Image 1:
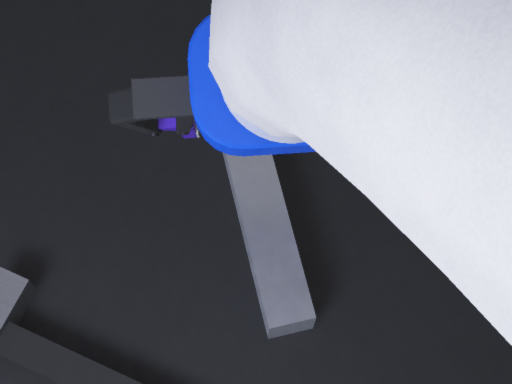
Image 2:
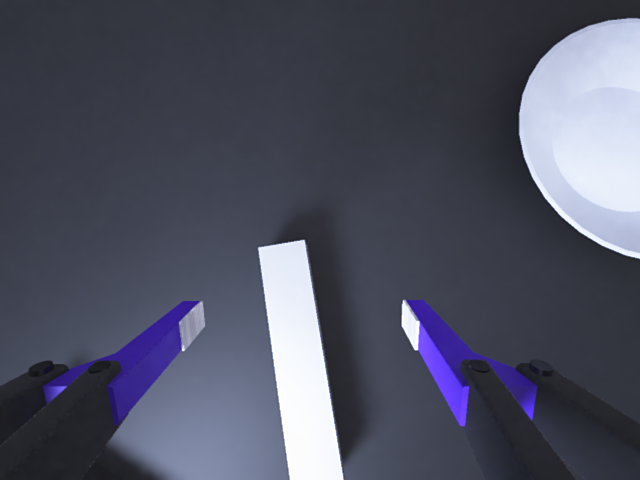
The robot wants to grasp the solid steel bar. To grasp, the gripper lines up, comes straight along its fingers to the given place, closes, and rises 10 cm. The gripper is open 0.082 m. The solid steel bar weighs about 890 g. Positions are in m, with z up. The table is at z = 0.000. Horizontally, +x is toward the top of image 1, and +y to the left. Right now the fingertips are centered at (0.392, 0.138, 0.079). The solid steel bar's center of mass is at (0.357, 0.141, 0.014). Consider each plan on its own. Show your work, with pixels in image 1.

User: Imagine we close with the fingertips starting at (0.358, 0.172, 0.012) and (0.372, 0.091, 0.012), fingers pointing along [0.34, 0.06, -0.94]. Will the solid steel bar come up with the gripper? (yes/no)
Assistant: Open fingertips: (214, 220) and (340, 200)
Their height above the table: 0.012 m
Way in: clear.
The fingers overlap it by 0.019 m from their tips.
Width at the pads: 0.028 m
Once gripped, the pads press on it head-on.
Weight: about 890 g
Center of mass: (263, 219)
The pads can hold that.
Answer: yes

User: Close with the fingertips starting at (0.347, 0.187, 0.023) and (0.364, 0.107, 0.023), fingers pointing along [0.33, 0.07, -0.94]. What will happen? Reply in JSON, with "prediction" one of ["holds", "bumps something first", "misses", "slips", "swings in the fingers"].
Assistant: Open fingertips: (188, 230) and (317, 204)
Their height above the table: 0.023 m
Way in: clear.
The fingers overlap it by 0.007 m from their tips.
Width at the pads: 0.028 m
Once gripped, the pads press on it head-on.
Weight: about 890 g
Center of mass: (263, 219)
The pads can hold that.
Answer: {"prediction": "holds"}

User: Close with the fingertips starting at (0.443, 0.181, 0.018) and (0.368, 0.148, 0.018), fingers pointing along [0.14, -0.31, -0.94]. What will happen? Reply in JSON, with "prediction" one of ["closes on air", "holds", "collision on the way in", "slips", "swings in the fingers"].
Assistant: Open fingertips: (202, 97) and (252, 201)
Their height above the table: 0.018 m
Way in: a finger hits the solid steel bar at (243, 212).
Answer: {"prediction": "collision on the way in"}

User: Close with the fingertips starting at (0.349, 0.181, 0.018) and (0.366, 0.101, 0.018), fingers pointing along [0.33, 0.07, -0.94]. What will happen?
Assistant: Open fingertips: (198, 231) and (326, 205)
Their height above the table: 0.018 m
Way in: clear.
The fingers overlap it by 0.013 m from their tips.
Width at the pads: 0.028 m
Once gripped, the pads press on it head-on.
Weight: about 890 g
Center of mass: (263, 219)
The pads can hold that.
Answer: It's held firmly, and lifts cleanly.

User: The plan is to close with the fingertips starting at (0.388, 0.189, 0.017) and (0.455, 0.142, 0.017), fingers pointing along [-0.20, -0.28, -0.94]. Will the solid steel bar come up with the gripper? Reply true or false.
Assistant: Open fingertips: (187, 173) and (261, 82)
Their height above the table: 0.017 m
Way in: clear.
The fingers overlap it by 0.012 m from their tips.
They meet a corner or a slope.
That's too steep for friction to hold.
Answer: false
